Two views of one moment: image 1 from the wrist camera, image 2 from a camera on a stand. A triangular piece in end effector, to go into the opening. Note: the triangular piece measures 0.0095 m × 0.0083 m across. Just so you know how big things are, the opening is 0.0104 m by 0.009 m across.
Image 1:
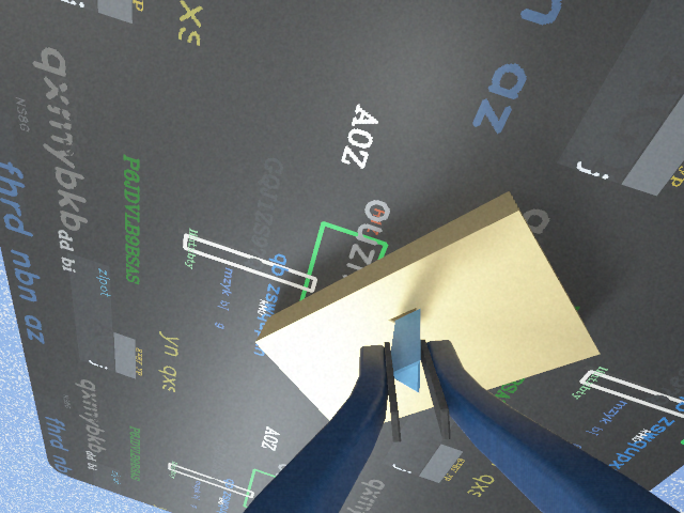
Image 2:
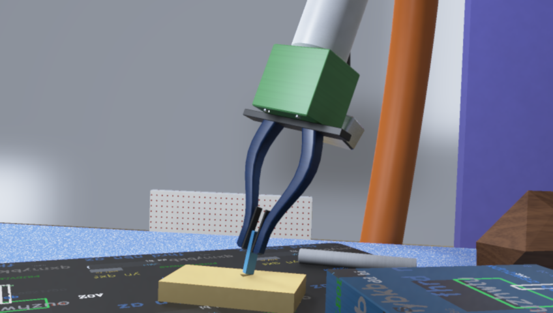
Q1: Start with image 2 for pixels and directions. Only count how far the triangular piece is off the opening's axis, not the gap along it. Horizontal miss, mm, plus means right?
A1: 2 mm
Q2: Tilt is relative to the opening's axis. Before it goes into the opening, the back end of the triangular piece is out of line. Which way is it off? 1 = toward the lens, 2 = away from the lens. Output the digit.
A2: 2
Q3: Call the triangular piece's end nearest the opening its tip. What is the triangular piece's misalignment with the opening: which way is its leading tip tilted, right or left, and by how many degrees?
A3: Left, 10 degrees
